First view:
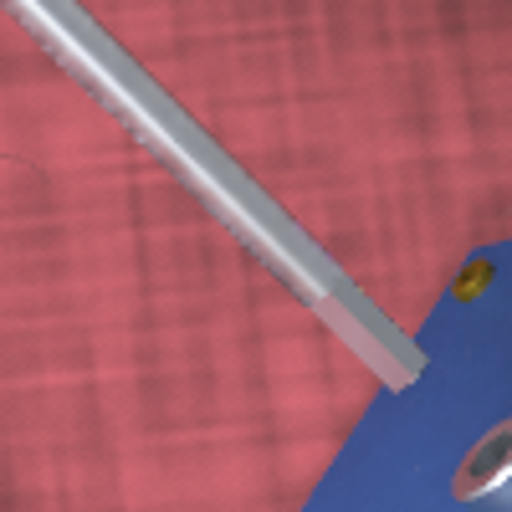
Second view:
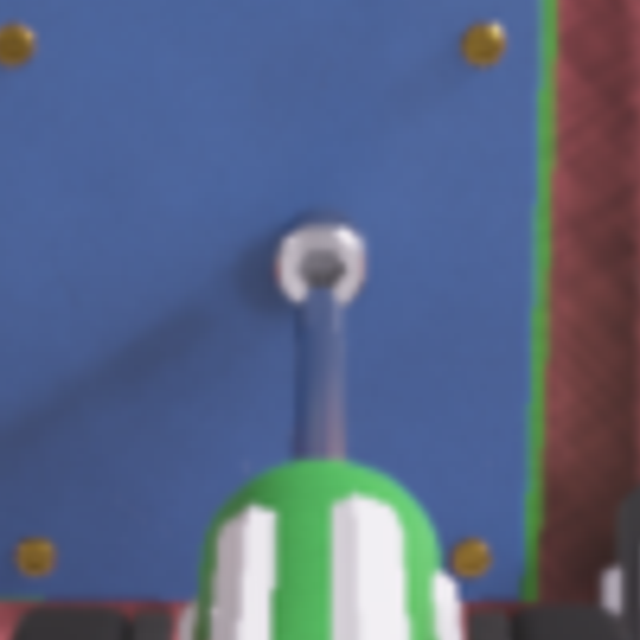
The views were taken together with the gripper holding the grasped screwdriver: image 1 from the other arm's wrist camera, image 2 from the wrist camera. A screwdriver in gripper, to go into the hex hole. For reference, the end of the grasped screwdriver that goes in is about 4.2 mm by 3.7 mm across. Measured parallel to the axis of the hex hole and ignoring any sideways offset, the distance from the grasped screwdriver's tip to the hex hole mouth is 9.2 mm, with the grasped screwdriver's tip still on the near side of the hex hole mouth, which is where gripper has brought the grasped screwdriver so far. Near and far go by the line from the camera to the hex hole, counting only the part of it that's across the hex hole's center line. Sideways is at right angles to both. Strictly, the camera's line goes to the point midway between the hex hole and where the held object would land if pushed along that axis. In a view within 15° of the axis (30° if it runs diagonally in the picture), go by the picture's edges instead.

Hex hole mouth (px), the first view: (491, 455)
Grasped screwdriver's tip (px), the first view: (411, 374)
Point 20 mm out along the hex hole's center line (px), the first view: (315, 279)
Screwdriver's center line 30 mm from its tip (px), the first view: (137, 100)
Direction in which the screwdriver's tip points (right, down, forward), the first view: [0.67, 0.60, 0.43]
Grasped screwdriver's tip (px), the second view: (319, 306)
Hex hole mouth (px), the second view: (321, 269)
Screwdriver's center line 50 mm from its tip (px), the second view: (319, 557)
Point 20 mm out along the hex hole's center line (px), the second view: (321, 348)
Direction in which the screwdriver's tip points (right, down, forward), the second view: [0.00, -0.28, 0.96]
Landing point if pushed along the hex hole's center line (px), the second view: (319, 271)
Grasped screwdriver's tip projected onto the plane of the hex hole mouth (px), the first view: (490, 453)

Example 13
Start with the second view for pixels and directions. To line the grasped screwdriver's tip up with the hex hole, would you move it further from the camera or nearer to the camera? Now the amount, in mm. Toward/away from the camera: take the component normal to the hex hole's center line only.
Nearer, 0.2 mm

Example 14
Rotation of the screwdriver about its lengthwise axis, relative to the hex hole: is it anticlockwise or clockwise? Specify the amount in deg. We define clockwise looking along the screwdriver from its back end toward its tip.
Unclear from this view: probably between 30.0 deg clockwise and 6.0 deg anticlockwise. A closer look or another angle would help.
